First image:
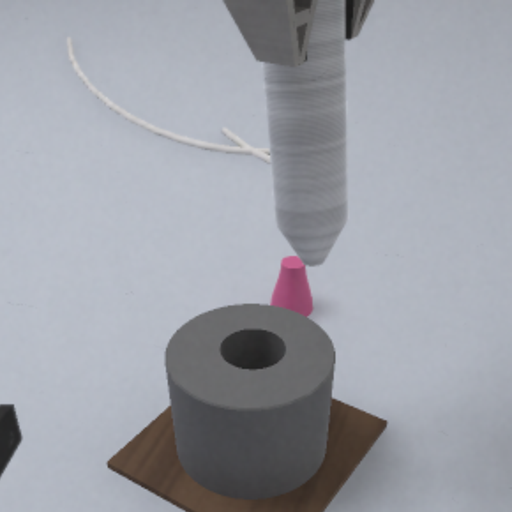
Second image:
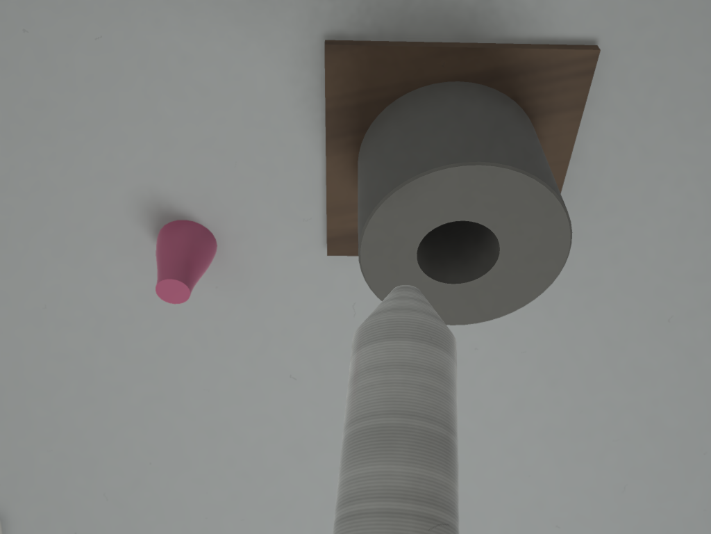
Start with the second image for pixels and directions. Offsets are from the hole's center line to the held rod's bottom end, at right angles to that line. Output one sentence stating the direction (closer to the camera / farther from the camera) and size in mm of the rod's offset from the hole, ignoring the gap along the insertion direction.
The rod is 14 mm closer to the camera.

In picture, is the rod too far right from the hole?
No

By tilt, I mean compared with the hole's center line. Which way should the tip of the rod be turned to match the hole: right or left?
Left

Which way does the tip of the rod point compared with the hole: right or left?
Right

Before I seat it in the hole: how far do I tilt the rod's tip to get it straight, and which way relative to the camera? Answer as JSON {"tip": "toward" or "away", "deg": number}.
{"tip": "away", "deg": 9}

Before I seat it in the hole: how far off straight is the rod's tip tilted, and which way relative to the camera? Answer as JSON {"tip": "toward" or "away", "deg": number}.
{"tip": "toward", "deg": 9}
